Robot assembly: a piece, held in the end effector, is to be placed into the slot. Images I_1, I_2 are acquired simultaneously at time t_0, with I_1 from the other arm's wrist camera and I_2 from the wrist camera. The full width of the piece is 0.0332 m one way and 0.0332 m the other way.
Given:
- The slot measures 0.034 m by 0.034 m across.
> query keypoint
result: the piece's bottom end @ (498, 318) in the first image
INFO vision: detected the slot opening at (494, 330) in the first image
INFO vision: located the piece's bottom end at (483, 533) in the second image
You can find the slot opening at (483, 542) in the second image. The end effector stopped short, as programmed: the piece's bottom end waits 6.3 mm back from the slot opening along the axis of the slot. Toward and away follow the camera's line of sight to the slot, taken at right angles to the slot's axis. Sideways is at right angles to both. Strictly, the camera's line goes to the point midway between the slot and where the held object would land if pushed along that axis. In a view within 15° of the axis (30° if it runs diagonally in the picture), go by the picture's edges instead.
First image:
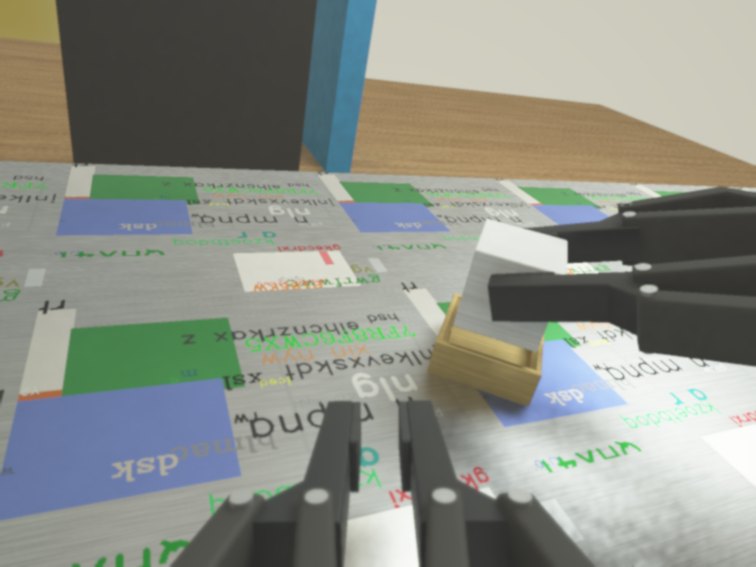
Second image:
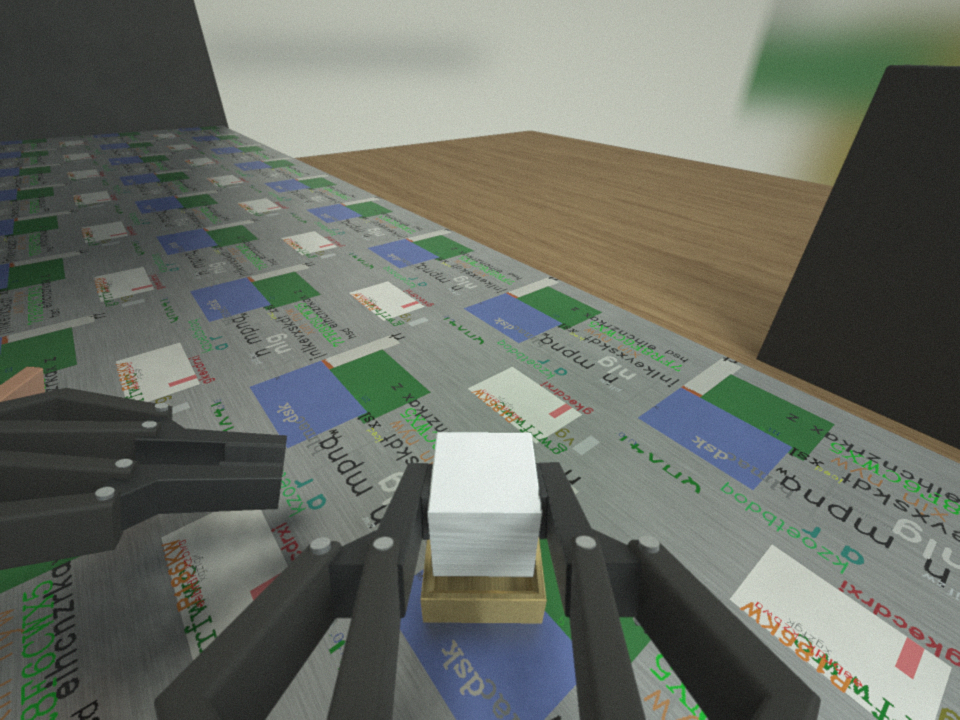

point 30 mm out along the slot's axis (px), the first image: (515, 268)
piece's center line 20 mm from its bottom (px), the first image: (512, 277)
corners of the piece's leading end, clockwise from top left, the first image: (467, 289), (539, 311), (535, 352), (454, 326)
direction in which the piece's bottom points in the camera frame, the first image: [-0.16, 0.85, 0.50]
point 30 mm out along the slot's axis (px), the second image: (484, 490)
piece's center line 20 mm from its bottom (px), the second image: (483, 497)
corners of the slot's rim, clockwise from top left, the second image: (441, 504), (524, 505), (532, 587), (433, 587)
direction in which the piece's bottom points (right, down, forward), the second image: [-0.01, 0.82, 0.57]
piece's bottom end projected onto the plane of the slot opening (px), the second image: (482, 543)
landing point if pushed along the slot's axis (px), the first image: (494, 330)

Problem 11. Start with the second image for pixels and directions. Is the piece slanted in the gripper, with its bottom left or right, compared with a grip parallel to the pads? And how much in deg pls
1 deg left

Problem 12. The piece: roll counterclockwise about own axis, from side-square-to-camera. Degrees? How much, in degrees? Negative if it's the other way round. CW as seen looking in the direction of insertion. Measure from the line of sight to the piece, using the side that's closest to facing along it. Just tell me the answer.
1

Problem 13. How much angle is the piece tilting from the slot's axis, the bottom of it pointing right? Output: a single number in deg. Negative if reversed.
0

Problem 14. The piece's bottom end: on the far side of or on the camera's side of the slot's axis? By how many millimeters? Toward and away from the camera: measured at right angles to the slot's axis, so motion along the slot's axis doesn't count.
0 mm

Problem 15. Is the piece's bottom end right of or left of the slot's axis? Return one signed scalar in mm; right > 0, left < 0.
0

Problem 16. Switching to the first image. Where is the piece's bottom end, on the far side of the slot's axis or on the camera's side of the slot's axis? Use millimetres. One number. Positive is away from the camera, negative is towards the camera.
0
